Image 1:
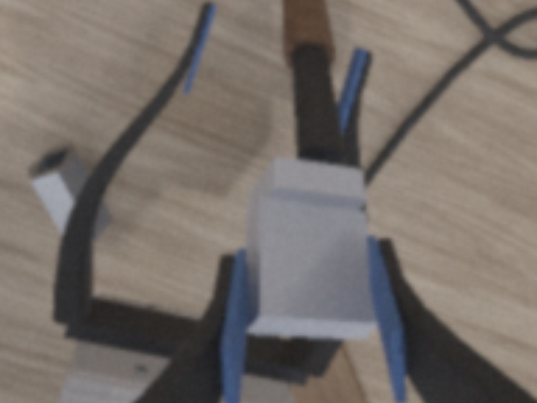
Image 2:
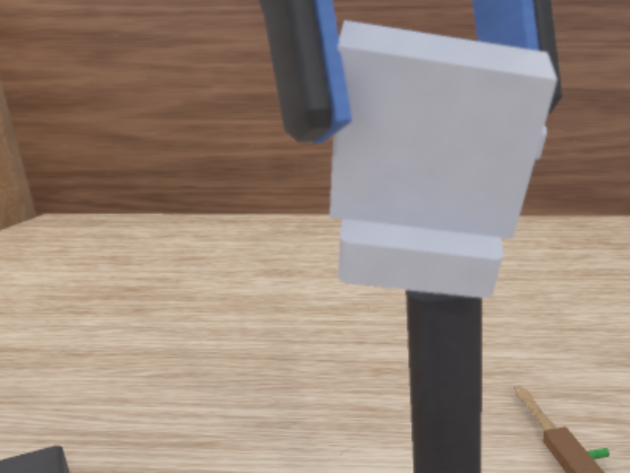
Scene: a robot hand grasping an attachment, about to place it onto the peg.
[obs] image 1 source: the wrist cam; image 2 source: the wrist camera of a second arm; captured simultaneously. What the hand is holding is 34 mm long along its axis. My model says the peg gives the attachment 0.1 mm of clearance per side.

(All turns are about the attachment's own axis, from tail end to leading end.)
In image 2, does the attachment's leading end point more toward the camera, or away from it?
away
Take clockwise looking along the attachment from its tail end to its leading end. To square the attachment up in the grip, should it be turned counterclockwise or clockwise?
counterclockwise
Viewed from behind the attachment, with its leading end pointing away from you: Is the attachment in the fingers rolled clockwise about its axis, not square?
yes
